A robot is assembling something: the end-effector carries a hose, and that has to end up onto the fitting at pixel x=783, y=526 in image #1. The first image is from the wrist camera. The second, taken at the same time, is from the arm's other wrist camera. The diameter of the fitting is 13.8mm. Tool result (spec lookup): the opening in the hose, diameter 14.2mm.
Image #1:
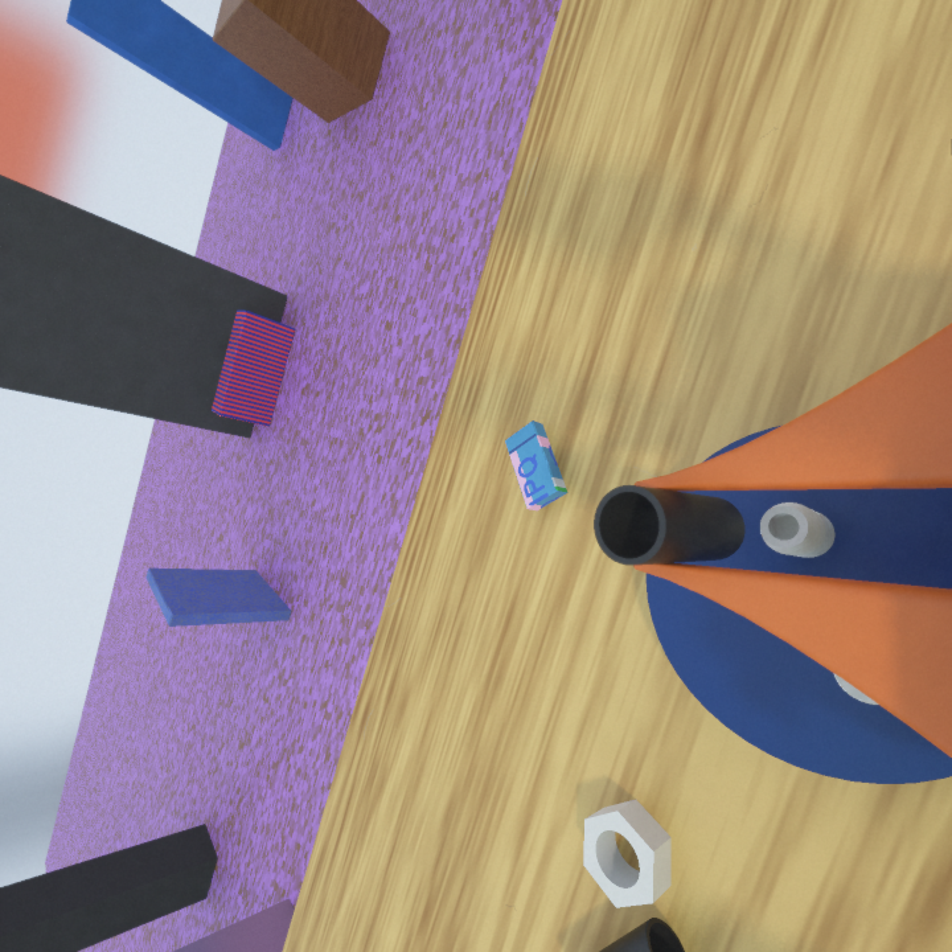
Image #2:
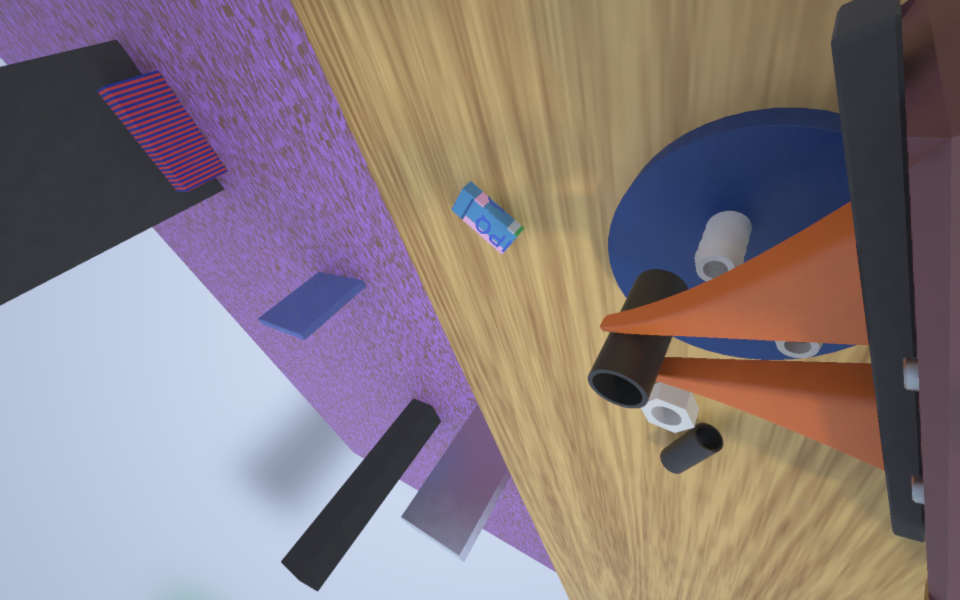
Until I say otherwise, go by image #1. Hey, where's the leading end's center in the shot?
(711, 528)

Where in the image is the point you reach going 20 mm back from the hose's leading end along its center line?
(677, 526)

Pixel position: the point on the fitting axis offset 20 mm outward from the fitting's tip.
(759, 519)

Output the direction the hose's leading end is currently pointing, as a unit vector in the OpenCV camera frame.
[0.73, 0.09, 0.67]

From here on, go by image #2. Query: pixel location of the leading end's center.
(661, 288)

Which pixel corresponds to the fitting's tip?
(715, 269)

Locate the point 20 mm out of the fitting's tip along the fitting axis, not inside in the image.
(702, 311)

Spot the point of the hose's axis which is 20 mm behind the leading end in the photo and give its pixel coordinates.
(642, 331)

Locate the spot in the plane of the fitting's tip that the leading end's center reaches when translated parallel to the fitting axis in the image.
(664, 279)

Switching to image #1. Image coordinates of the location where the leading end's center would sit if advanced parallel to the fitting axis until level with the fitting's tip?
(718, 529)

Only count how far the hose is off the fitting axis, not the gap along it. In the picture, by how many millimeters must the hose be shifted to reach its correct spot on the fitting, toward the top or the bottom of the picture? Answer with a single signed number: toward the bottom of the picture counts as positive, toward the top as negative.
-5 mm

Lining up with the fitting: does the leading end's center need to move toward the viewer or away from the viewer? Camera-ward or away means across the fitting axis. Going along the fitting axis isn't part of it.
Toward

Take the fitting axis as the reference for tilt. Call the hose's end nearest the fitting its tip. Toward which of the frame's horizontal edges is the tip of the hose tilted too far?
Toward the top edge

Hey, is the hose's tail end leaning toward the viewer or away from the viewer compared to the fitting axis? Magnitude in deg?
2° away

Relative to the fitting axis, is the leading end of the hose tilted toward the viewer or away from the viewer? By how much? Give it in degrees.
2° toward
